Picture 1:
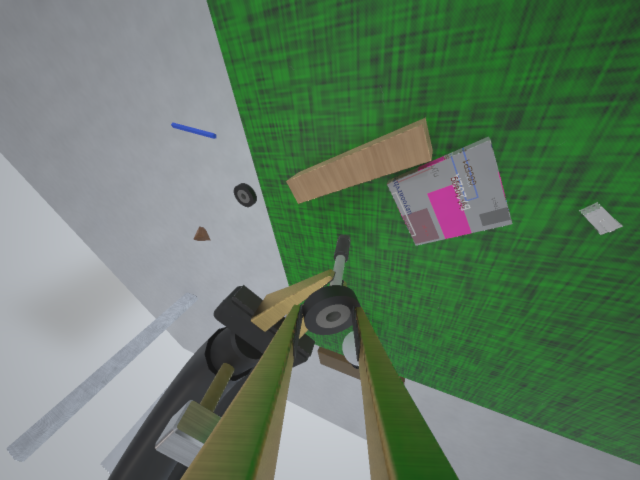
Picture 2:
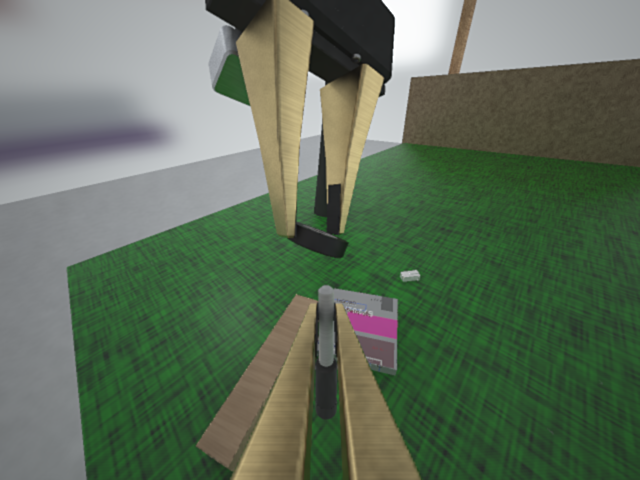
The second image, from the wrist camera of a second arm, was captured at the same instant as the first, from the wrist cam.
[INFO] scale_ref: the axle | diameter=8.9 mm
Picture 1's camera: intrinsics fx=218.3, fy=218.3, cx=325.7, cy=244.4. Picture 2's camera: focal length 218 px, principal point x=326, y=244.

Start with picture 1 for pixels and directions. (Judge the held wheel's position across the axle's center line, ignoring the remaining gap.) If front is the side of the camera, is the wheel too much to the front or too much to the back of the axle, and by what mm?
Too much to the front, 10 mm.
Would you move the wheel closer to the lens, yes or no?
No
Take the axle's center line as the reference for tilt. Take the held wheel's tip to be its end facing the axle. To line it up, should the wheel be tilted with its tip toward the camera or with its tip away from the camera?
Tilt it 5° with its tip away from the camera.
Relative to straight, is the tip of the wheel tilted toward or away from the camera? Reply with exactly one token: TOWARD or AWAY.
TOWARD
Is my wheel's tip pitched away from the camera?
No.
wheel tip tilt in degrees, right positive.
-23
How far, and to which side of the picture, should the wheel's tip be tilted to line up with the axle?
23° to the right
